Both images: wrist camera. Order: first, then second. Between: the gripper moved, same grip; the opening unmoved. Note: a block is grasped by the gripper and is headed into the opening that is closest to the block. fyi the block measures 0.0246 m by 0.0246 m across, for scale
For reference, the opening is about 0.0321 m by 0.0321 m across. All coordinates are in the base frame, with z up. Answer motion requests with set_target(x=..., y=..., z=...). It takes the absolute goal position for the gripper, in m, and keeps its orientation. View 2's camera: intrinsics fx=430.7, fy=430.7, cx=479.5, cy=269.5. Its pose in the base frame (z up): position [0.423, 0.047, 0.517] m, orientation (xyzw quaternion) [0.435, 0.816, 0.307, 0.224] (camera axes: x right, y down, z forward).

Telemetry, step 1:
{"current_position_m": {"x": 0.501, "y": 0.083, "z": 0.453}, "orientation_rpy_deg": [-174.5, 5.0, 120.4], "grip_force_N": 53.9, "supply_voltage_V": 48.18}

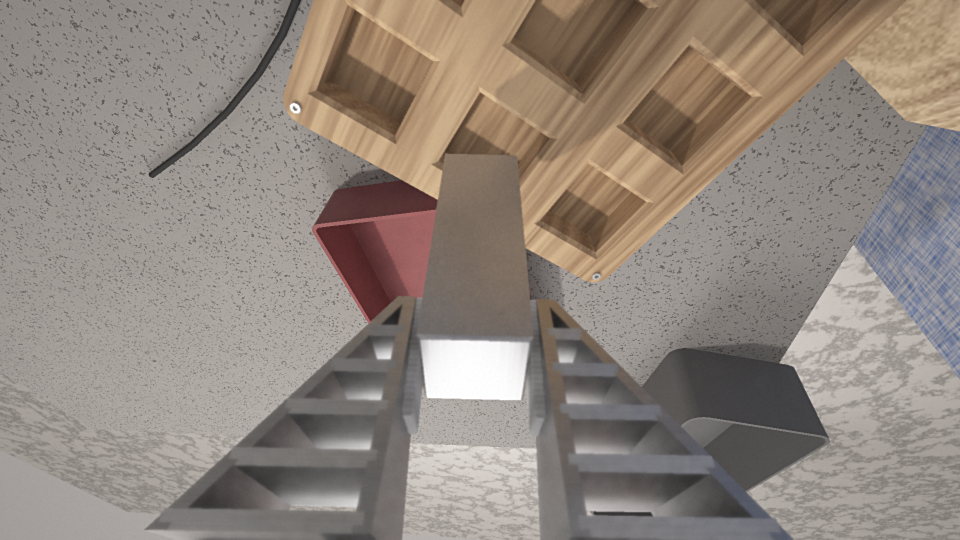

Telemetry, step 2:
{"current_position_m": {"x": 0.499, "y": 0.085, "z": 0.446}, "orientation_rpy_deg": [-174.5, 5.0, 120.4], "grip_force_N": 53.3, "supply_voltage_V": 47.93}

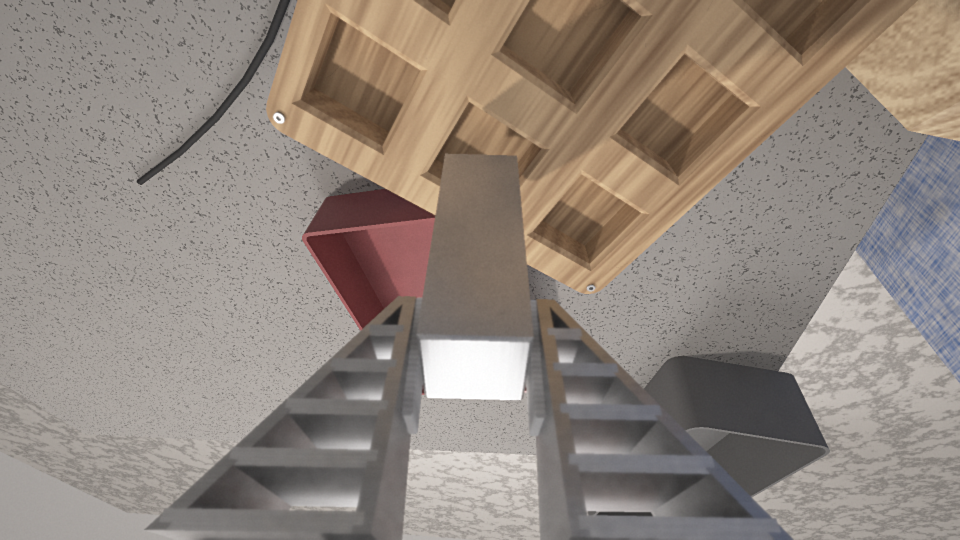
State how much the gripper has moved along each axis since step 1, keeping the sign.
{"x": -0.002, "y": 0.002, "z": -0.007}
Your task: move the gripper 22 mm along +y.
set_target(x=0.499, y=0.107, z=0.446)
